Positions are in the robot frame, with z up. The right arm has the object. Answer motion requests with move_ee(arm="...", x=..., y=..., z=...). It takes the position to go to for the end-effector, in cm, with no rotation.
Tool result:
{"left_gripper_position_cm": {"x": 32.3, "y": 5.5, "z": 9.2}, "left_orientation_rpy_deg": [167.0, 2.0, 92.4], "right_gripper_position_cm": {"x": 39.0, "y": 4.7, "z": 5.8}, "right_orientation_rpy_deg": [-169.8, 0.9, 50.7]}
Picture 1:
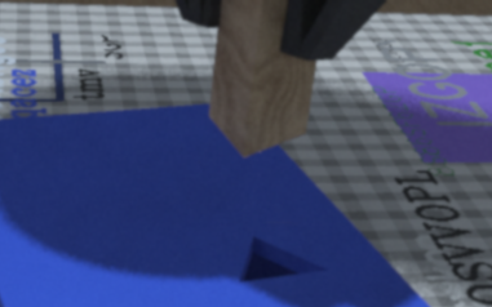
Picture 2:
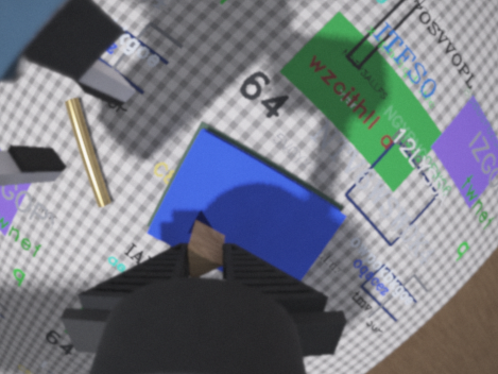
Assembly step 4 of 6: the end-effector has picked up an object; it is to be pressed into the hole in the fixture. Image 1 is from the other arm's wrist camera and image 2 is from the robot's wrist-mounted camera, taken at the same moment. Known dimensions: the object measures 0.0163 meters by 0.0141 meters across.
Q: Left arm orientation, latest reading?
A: [167.0, 2.0, 92.4]
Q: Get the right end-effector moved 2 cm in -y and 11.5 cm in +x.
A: move_ee(arm="right", x=50.5, y=2.7, z=5.8)
